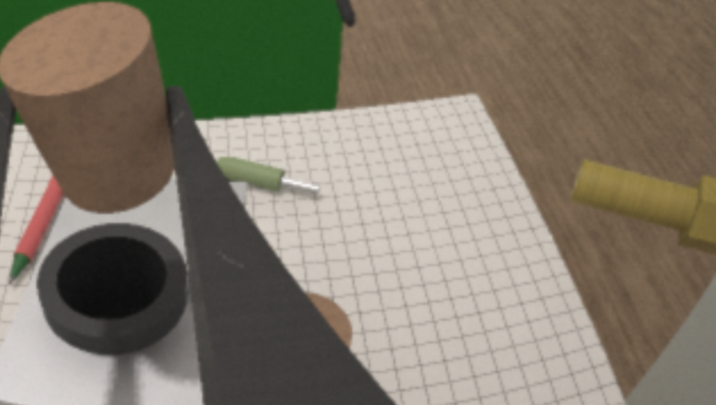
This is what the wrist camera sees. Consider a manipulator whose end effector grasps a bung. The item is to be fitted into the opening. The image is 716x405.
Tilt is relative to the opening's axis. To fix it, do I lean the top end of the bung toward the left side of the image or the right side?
Right side

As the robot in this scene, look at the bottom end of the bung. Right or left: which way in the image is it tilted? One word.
right

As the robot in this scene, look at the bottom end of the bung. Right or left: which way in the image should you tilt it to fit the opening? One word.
left

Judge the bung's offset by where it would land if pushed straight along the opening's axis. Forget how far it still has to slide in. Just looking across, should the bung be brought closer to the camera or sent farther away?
farther away

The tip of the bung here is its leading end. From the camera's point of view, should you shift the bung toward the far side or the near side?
The far side

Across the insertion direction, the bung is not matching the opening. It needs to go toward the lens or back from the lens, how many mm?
Back from the lens, 5.0 mm.

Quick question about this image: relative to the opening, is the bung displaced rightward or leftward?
It's displaced rightward.

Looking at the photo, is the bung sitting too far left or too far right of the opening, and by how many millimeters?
Too far right, 5.9 mm
